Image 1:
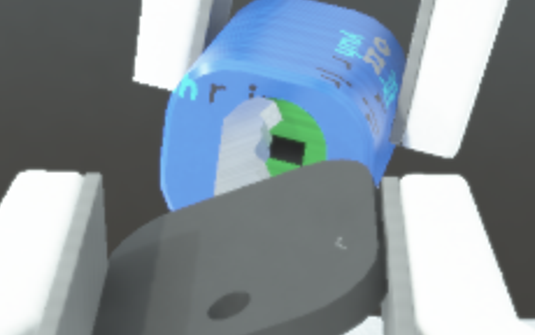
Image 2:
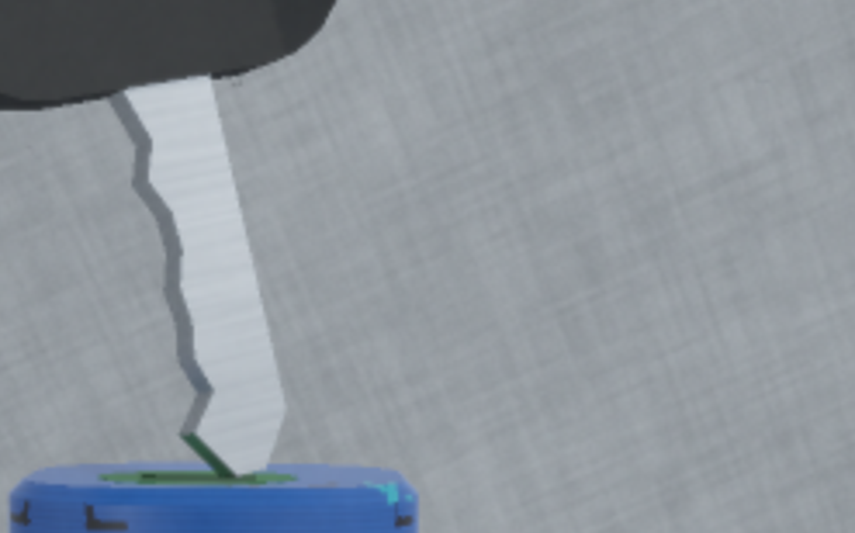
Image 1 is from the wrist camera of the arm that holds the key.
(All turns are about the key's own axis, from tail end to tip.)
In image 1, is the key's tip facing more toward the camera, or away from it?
Away

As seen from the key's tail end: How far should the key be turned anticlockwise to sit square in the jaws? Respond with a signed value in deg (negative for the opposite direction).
-22
